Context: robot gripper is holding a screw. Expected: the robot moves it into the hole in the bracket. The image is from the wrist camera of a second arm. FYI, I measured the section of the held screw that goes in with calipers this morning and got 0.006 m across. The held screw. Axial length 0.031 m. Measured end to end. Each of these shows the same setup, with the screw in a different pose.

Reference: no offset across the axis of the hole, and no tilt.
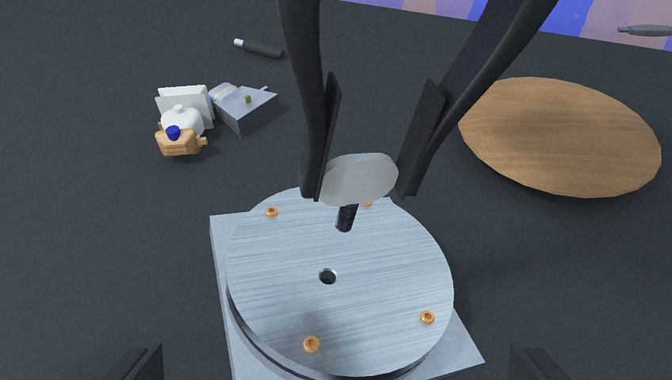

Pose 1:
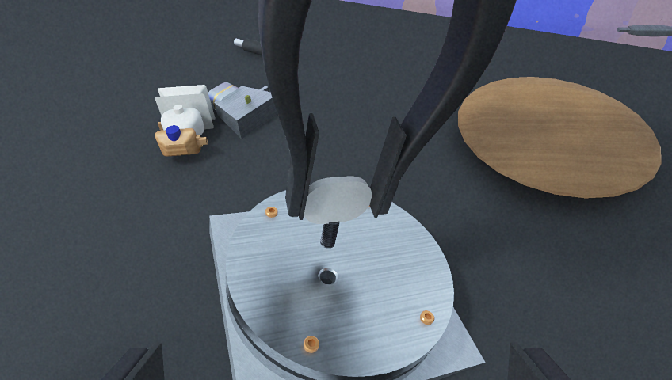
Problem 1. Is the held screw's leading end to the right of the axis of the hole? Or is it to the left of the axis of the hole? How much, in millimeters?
Left, 4 mm

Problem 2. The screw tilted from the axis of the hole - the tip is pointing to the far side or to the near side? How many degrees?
Near side, 6 degrees

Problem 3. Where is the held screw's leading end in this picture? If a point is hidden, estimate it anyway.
(327, 243)

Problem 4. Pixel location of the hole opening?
(328, 276)

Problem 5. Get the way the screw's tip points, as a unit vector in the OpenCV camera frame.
[-0.16, 0.80, 0.58]

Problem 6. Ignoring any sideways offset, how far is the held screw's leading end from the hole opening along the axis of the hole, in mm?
9 mm

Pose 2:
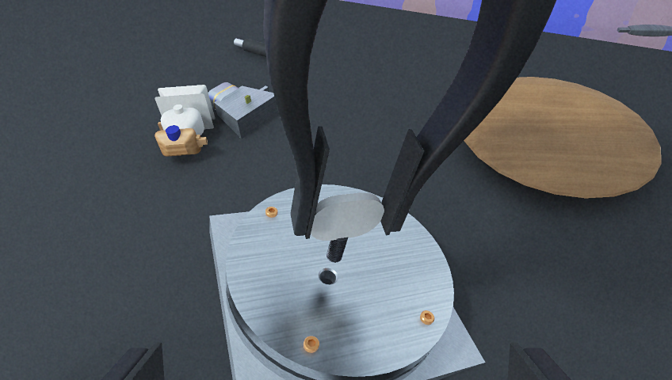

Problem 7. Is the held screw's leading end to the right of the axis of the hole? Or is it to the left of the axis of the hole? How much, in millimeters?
0 mm

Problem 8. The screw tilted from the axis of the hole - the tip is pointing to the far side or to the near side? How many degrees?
0 degrees

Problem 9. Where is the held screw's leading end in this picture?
(334, 256)

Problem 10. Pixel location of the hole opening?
(328, 276)

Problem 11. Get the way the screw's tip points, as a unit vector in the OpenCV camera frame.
[-0.19, 0.72, 0.66]

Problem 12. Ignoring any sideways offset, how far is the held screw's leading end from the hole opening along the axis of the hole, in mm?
13 mm

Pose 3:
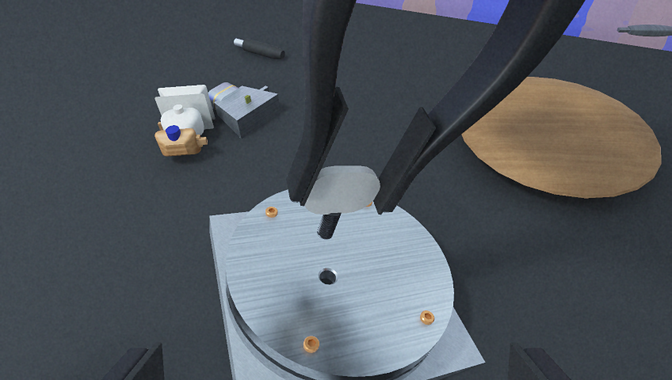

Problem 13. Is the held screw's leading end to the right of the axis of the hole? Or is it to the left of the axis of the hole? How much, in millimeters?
Left, 6 mm

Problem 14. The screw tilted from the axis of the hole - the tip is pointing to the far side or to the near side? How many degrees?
Near side, 2 degrees

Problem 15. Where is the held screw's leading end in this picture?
(324, 233)

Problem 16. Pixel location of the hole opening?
(328, 276)

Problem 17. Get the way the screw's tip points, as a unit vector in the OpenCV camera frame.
[-0.26, 0.72, 0.64]

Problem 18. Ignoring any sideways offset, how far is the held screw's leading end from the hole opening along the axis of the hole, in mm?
21 mm

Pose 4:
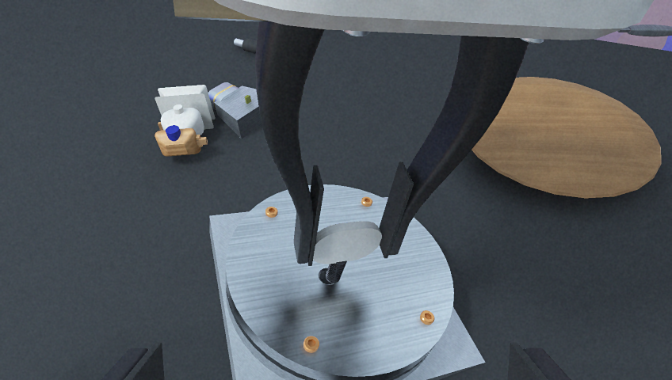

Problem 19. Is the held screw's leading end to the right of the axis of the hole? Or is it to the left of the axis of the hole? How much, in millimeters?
Right, 2 mm

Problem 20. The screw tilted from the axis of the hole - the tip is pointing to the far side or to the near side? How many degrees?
Far side, 1 degree

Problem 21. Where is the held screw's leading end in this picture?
(332, 277)

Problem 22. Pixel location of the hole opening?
(328, 276)

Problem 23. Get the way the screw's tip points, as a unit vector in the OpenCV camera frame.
[-0.22, 0.71, 0.67]

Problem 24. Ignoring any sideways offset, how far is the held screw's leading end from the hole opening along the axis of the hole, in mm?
0 mm

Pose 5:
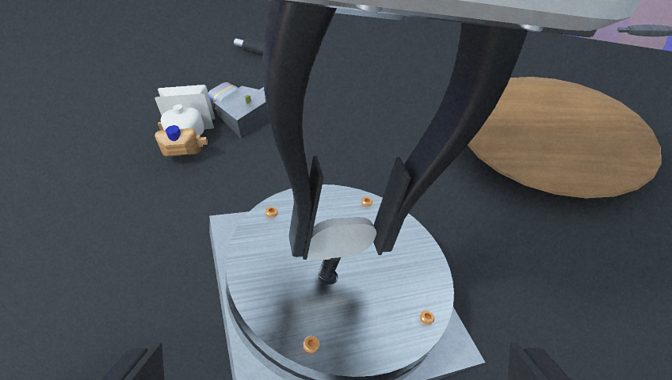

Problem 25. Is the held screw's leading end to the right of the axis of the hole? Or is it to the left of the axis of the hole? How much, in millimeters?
Left, 1 mm

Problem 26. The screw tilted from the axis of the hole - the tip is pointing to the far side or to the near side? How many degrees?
Near side, 2 degrees

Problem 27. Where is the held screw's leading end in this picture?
(325, 274)

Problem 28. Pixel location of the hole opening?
(328, 276)

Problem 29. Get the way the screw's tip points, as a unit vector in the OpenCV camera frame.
[-0.27, 0.72, 0.63]

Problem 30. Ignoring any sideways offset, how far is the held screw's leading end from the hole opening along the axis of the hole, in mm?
0 mm

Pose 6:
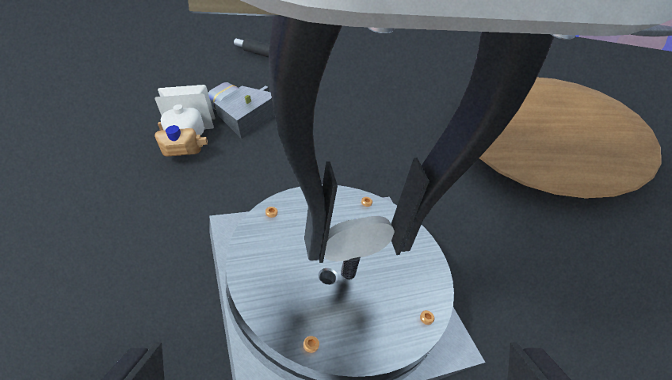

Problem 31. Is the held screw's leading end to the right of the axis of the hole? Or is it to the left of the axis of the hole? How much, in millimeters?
Right, 7 mm

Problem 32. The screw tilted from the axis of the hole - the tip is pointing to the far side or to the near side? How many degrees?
Far side, 3 degrees

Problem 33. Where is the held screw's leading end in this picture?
(347, 273)

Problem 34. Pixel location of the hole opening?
(328, 276)

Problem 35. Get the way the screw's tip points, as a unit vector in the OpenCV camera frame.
[-0.13, 0.70, 0.70]

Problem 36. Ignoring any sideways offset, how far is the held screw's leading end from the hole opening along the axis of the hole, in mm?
4 mm

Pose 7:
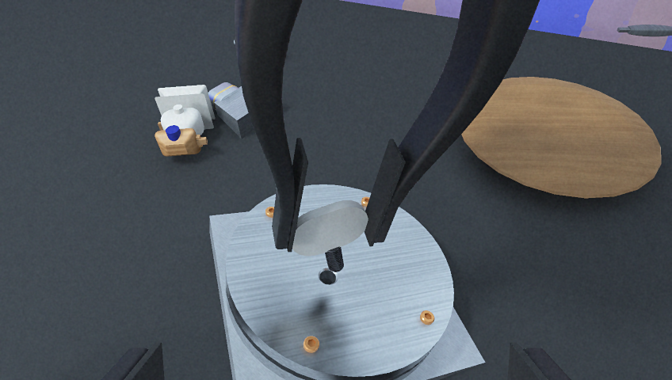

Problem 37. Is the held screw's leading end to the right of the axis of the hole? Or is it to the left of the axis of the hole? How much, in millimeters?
Right, 2 mm

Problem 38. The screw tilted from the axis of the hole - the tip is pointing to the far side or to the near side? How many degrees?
Far side, 7 degrees

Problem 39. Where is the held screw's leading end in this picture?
(336, 265)

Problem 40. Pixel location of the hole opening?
(328, 276)

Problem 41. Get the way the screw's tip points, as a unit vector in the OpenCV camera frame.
[0.11, 0.69, 0.71]

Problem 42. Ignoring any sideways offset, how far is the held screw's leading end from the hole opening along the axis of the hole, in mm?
12 mm
